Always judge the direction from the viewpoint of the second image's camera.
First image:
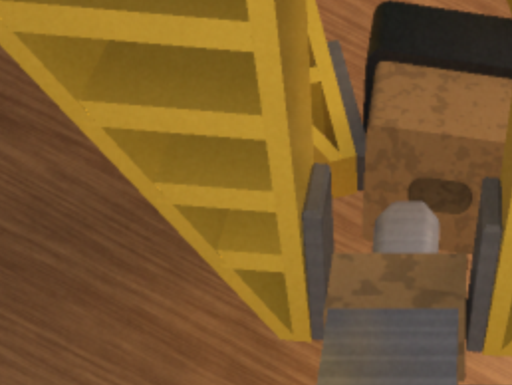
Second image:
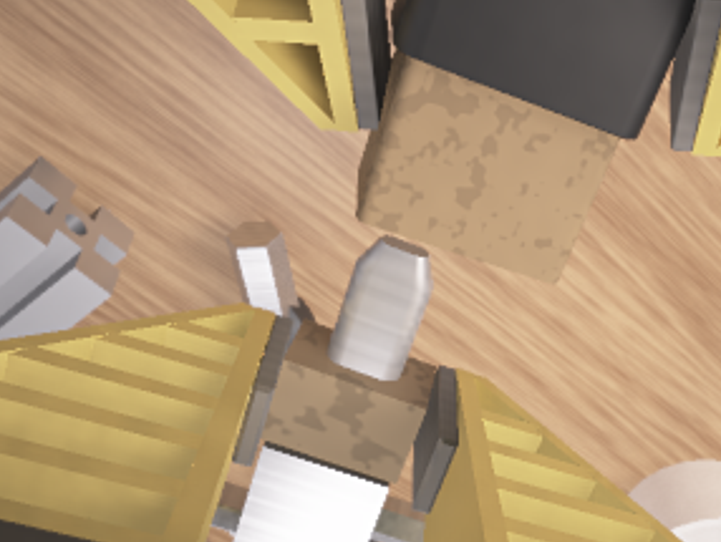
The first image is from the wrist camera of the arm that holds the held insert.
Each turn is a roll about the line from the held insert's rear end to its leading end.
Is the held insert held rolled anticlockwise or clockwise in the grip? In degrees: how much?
5.8° clockwise
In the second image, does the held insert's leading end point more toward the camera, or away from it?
Toward
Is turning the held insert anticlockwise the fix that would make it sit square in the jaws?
Yes
